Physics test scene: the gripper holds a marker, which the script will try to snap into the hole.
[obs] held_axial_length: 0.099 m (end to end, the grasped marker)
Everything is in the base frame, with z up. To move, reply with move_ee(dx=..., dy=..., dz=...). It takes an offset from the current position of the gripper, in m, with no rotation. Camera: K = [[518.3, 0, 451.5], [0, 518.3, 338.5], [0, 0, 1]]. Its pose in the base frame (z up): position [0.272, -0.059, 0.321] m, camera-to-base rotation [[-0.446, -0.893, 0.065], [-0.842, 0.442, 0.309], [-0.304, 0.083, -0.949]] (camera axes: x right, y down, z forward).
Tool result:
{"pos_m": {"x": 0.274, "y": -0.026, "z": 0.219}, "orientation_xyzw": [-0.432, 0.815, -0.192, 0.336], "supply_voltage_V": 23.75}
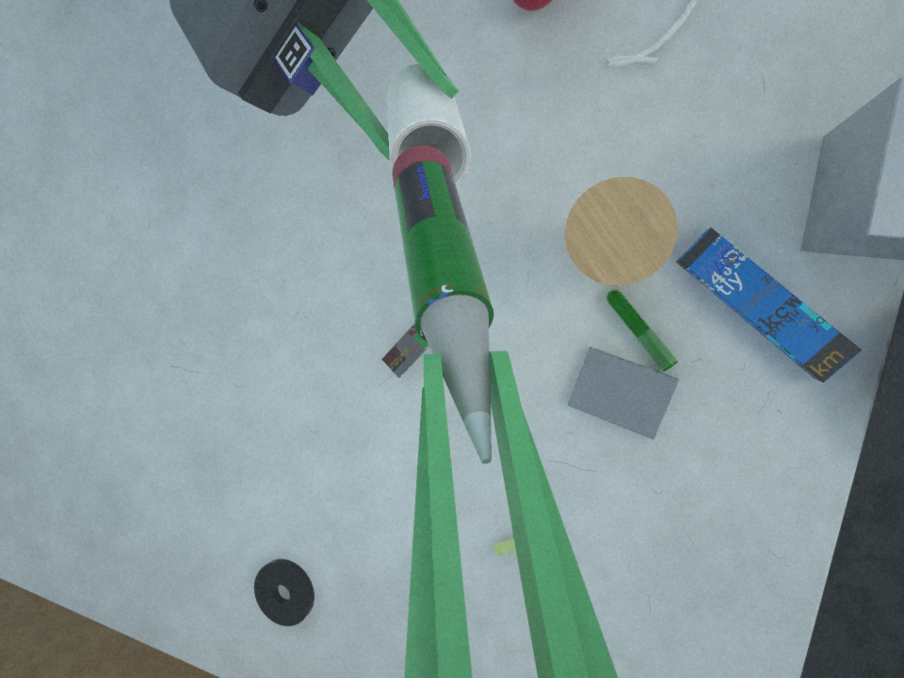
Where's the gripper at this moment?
{"x": 0.274, "y": -0.026, "z": 0.219}
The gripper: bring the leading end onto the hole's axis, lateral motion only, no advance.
move_ee(dx=-0.002, dy=-0.002, dz=-0.002)
